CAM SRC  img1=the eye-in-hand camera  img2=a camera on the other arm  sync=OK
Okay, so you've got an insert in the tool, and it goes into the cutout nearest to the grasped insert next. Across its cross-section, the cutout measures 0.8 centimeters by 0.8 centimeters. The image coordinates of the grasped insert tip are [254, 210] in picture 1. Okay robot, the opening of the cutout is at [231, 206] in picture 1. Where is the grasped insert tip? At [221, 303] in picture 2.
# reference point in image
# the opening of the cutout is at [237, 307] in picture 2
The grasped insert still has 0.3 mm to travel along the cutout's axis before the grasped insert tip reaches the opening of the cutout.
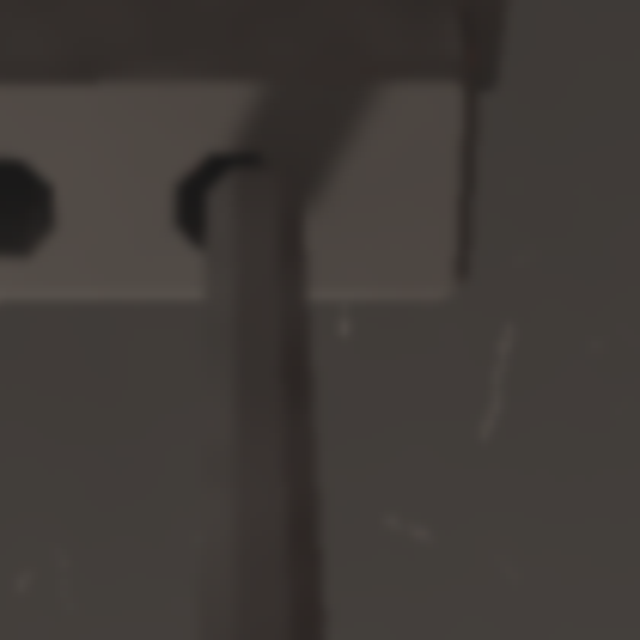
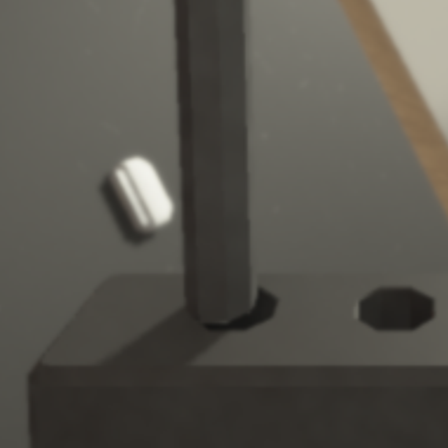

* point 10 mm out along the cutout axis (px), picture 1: [231, 274]
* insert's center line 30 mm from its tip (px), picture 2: [213, 25]

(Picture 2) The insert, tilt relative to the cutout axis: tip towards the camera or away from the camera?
away

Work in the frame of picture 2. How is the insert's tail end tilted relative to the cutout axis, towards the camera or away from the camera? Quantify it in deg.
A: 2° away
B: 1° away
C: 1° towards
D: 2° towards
D
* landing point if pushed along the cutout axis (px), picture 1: [254, 209]
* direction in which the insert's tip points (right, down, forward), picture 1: [-0.01, -0.61, 0.79]
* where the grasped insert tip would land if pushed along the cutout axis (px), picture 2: [221, 306]

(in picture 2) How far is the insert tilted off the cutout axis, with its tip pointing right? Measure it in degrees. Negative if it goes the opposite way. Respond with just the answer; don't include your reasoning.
1
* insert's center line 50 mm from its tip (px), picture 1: [261, 591]

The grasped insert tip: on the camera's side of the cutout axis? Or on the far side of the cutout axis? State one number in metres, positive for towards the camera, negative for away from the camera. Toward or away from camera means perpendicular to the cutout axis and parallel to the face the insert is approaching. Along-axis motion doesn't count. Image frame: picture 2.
-0.0006
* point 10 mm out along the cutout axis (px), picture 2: [235, 215]

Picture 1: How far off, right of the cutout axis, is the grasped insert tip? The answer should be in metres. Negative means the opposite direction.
0.0017

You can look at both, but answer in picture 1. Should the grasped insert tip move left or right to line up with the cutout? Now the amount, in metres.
left, 0.0017 m
